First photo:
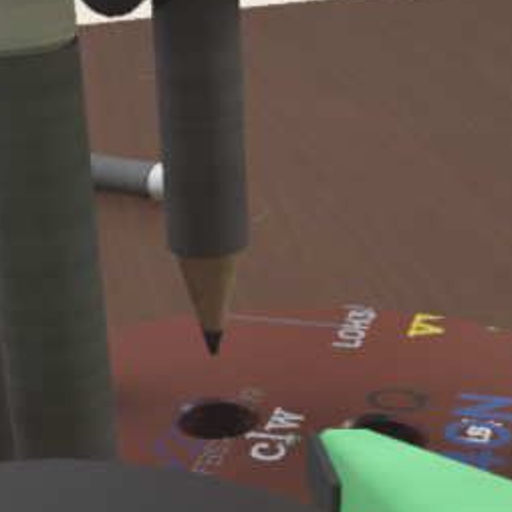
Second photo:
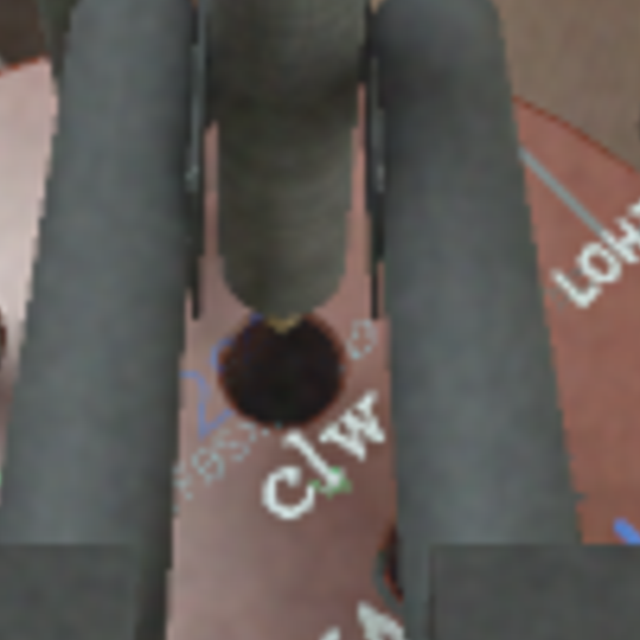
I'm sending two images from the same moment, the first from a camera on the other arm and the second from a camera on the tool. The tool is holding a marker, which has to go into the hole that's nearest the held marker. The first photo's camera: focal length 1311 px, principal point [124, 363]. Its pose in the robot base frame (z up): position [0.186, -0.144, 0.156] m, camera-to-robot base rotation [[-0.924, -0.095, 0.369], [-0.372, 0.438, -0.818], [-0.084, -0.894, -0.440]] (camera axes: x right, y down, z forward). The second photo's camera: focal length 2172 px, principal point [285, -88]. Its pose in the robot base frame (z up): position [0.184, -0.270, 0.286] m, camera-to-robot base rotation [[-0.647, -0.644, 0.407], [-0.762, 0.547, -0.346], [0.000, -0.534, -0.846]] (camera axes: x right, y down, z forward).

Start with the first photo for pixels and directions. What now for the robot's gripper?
It's lined up and straight, so guide it straight in.

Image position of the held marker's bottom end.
[213, 353]

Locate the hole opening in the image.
[217, 417]

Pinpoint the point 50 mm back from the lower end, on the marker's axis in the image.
[197, 50]

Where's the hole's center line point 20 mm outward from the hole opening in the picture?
[210, 309]

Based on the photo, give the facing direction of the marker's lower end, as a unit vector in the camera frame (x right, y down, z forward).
[0.08, 0.90, 0.44]

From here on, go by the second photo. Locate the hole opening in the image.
[282, 367]

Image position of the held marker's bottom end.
[282, 328]

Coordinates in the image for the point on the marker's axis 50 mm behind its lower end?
[284, 123]

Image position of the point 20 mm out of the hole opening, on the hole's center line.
[282, 300]

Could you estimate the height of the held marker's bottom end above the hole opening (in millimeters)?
12.1 mm

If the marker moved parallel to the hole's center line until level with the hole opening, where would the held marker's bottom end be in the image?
[282, 368]

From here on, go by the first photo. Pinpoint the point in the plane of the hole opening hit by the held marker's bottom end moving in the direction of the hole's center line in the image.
[217, 417]
